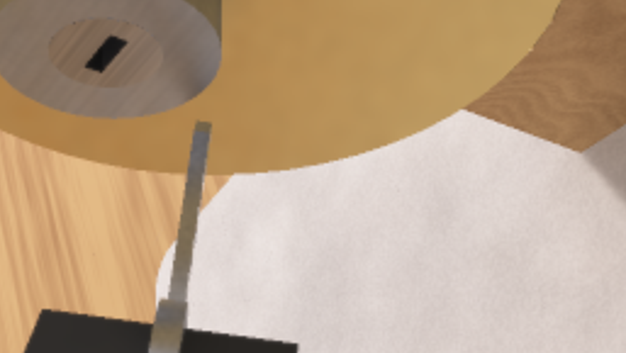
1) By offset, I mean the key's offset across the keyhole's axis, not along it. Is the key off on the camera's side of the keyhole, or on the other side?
the other side

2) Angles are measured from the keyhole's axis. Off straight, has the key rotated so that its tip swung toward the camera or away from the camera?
Away from the camera

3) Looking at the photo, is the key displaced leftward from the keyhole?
No

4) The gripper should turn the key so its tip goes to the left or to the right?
So the tip goes to the left.

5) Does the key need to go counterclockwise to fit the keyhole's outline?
No

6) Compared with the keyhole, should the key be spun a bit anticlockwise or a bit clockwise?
clockwise

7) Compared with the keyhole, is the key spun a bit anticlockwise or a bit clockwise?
anticlockwise
